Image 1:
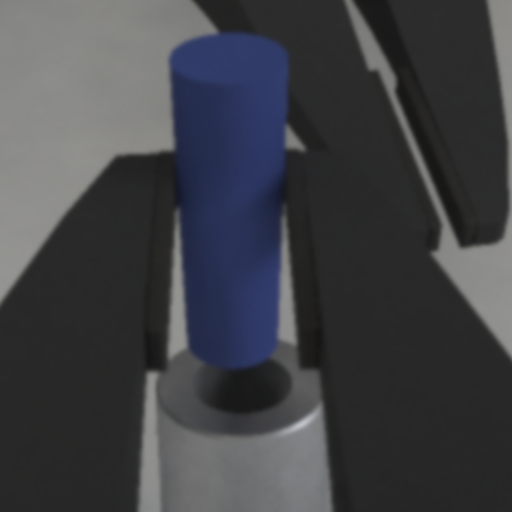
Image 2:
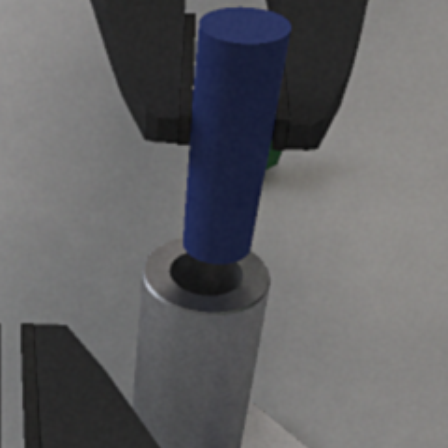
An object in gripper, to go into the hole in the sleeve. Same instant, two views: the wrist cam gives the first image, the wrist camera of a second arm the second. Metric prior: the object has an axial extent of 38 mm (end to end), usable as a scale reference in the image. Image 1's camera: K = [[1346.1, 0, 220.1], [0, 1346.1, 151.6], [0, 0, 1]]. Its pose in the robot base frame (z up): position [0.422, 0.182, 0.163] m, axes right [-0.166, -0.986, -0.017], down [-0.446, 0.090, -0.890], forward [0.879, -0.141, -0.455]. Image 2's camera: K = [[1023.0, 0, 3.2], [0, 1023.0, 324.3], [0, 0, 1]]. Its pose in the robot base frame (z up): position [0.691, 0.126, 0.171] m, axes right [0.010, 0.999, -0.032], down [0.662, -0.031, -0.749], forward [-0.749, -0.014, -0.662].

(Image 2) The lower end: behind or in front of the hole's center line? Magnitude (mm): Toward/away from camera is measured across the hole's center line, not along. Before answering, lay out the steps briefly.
Image 2: lower end at (216, 244), hole at (206, 272)
Image 1: lower end at (232, 339), hole at (242, 382)
Let g be the gap along the axis, d the offset away from image 2's camera, and s the offset to the right in image 2
s ≈ 1.1 mm
In image 2 it looks 4.8 mm out along the axis: 0.79 g + 0.62 d = 4.8
In image 1 it looks 5.1 mm out along the axis: 0.8 g - 0.6 d + 0.04 s = 5.1
Solving: g = 6.2 mm, d = -0.2 mm
Final answer: in front, 0.2 mm
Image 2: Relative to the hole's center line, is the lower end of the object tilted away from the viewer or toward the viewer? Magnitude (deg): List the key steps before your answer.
If it were straight, the object would be seen about 53° from end-on
It's seen about 56° from end-on
Its rear end leans 56 - 53 = 3° away from the viewer, so its lower end points toward the viewer
Final answer: toward, 3°
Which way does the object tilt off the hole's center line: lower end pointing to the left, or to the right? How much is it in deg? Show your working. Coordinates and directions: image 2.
Lower end at (216, 244)
30 mm back along its center line: (238, 76)
If it were straight, that would be at (238, 80)
The difference has a component of 0.7 px to the left
At about 6.96 px/mm, that's 0.7 / 6.96 = 0.1 mm
Its rear end leans asin(0.1 / 30) = 0° that way
Final answer: 0°
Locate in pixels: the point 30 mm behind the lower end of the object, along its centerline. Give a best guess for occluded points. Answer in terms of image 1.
(229, 122)
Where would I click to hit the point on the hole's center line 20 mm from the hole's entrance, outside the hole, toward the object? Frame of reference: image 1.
(240, 243)
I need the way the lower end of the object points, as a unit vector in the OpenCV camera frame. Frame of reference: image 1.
[0.02, 0.87, 0.49]
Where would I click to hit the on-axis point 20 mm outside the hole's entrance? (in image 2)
(218, 172)
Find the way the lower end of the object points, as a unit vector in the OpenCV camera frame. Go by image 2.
[0.03, 0.77, 0.63]
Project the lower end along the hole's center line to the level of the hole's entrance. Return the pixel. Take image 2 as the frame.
(212, 273)
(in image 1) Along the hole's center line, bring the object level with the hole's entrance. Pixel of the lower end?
(233, 381)
